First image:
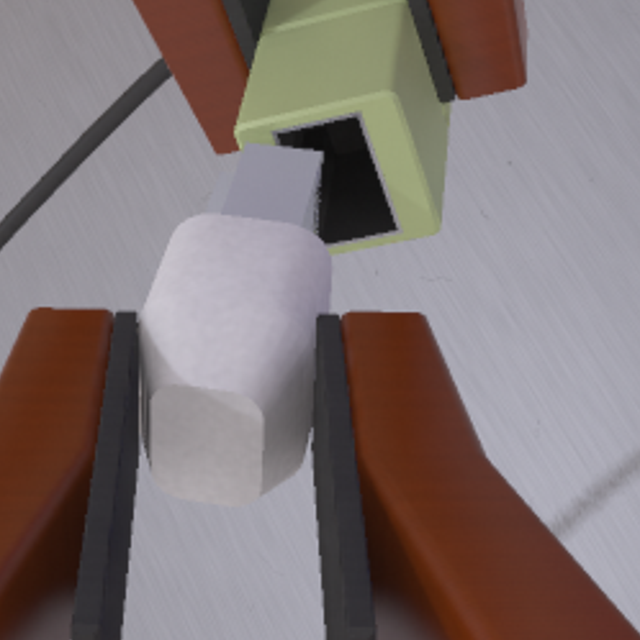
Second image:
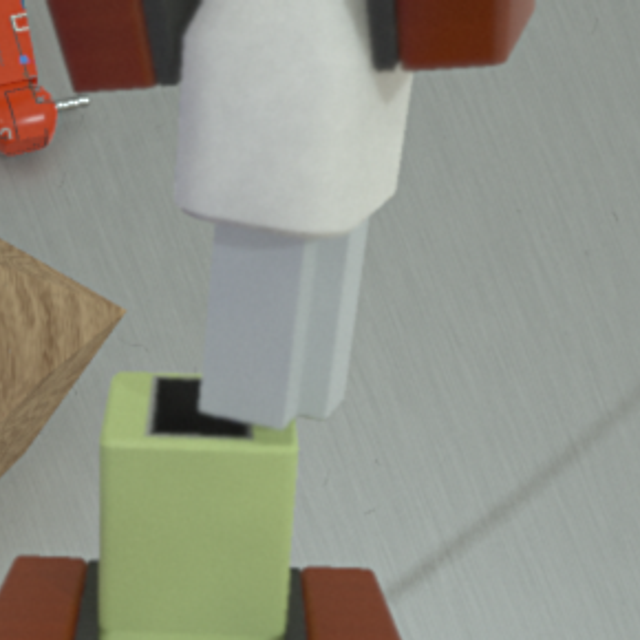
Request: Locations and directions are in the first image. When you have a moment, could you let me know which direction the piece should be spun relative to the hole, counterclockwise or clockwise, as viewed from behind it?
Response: Counterclockwise
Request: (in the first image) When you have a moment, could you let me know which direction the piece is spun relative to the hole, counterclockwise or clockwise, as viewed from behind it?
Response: Clockwise
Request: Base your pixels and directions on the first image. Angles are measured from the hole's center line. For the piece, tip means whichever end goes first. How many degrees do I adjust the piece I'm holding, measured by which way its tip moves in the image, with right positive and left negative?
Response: -3°
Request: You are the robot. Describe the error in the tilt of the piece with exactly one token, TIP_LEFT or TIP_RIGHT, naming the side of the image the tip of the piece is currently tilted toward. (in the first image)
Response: TIP_RIGHT
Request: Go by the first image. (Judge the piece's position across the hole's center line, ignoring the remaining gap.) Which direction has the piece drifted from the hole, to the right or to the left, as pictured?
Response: It has drifted to the left.
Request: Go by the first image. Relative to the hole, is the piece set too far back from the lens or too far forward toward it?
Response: Too far back from the lens, 2.4 mm.
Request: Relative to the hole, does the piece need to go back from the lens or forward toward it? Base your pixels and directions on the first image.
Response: Forward toward the lens, 2.4 mm.
